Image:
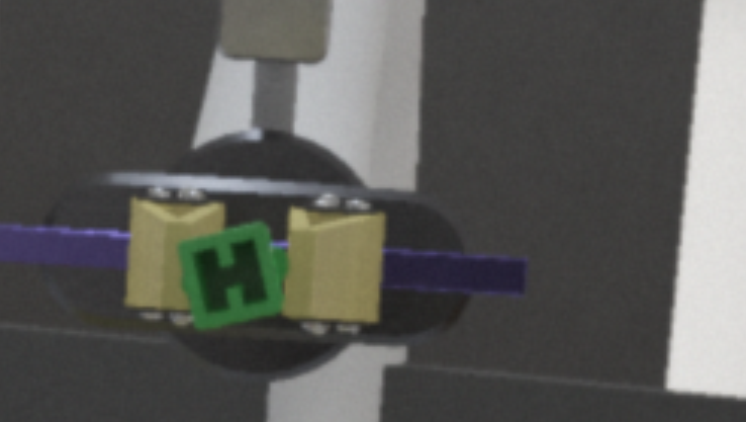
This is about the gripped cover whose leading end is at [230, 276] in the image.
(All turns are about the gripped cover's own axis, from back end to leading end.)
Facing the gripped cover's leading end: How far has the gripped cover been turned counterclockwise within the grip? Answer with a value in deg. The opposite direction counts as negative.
16
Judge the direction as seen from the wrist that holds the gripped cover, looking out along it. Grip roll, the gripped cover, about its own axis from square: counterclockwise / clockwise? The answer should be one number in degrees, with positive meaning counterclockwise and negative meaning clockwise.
-16
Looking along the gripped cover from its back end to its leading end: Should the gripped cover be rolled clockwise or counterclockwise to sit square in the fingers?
Counterclockwise
